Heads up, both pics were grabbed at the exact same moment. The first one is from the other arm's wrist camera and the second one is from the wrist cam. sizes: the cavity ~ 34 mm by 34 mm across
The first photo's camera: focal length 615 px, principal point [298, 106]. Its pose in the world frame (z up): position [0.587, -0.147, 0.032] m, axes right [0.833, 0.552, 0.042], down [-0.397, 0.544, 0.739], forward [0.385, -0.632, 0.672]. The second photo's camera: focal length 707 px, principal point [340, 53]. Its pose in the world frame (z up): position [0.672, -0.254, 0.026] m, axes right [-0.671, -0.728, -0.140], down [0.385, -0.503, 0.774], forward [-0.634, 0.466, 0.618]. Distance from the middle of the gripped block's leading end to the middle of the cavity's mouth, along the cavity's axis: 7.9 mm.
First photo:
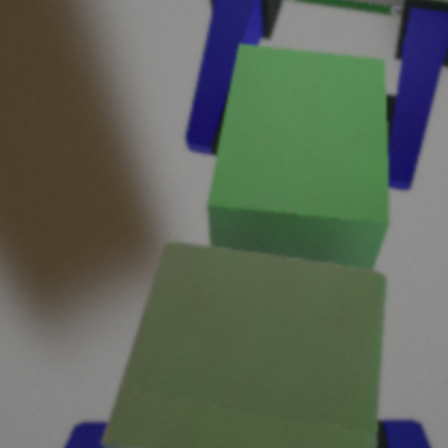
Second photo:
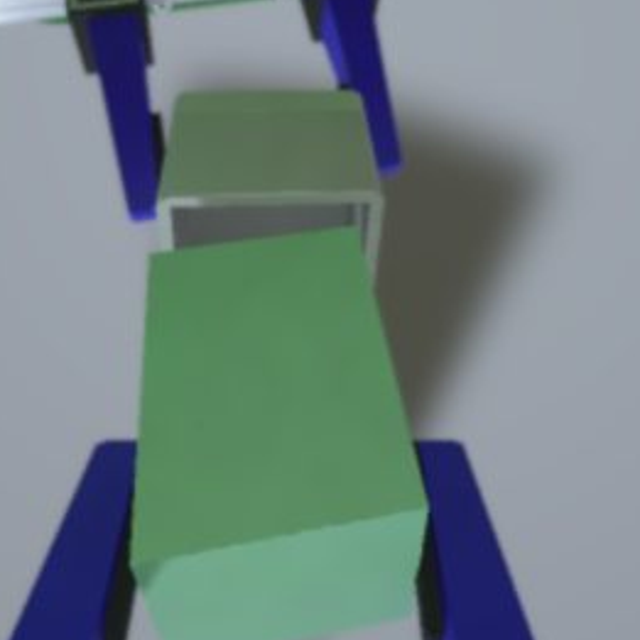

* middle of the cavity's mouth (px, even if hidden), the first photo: [276, 298]
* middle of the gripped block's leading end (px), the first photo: [292, 258]
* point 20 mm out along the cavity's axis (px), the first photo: [293, 208]
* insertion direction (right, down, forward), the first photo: [-0.15, 0.77, -0.62]
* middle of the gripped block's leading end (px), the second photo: [261, 303]
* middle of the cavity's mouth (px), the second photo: [270, 274]
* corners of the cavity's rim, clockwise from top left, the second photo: [170, 206], [370, 202], [356, 331], [180, 338]
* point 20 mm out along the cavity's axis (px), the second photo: [272, 372]
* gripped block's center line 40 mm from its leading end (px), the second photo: [287, 570]
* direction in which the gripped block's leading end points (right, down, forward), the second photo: [-0.17, -0.55, 0.81]
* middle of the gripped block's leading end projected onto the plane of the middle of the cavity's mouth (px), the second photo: [260, 267]
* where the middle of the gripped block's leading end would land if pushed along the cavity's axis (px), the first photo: [285, 296]
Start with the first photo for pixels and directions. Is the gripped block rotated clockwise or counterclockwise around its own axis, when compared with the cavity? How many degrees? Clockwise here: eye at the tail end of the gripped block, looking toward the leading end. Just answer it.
counterclockwise, 3.9 degrees
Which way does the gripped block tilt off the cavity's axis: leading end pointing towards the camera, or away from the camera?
towards
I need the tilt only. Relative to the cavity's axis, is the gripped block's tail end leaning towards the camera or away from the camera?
away
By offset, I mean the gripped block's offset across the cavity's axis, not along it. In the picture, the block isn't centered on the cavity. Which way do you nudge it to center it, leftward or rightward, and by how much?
Leftward, 2 mm
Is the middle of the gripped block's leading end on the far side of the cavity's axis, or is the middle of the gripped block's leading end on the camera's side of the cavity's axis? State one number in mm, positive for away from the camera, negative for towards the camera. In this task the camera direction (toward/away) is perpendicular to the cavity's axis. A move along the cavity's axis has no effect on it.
-2
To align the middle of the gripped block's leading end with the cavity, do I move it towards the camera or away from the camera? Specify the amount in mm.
away, 2 mm
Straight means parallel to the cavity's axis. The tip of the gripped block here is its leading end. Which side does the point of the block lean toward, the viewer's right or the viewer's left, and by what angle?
The viewer's right, 4.4°
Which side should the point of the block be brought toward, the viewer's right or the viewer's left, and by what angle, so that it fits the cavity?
The viewer's left, 4.4°
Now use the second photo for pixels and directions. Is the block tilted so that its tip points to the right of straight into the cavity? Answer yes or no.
no
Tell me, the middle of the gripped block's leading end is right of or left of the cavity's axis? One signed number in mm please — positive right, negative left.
-2
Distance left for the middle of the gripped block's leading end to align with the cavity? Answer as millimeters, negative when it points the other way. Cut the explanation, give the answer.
-2
